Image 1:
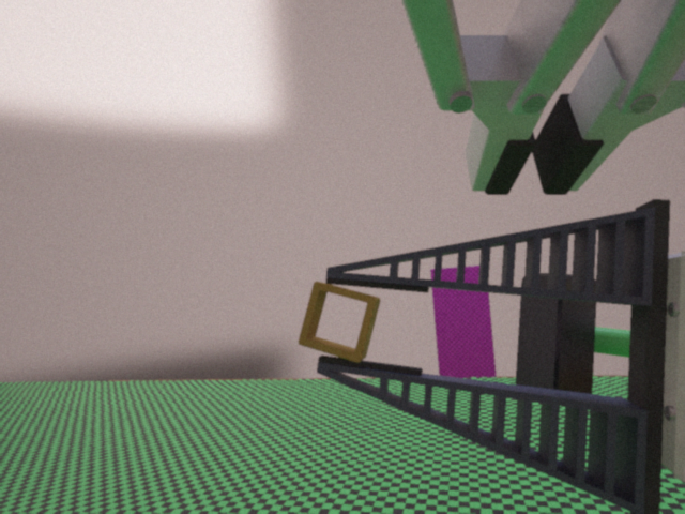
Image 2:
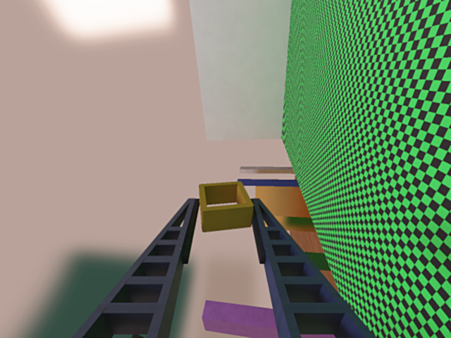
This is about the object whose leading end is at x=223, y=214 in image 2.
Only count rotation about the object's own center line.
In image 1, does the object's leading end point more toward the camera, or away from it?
toward
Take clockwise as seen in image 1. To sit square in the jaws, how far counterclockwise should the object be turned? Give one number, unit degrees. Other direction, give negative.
9
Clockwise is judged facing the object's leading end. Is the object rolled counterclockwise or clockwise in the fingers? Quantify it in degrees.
clockwise, 9°
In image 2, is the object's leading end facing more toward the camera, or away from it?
away
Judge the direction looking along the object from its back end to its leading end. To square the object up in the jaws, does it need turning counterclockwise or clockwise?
clockwise
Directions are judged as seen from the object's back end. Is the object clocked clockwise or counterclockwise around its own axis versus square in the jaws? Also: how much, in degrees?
counterclockwise, 9°
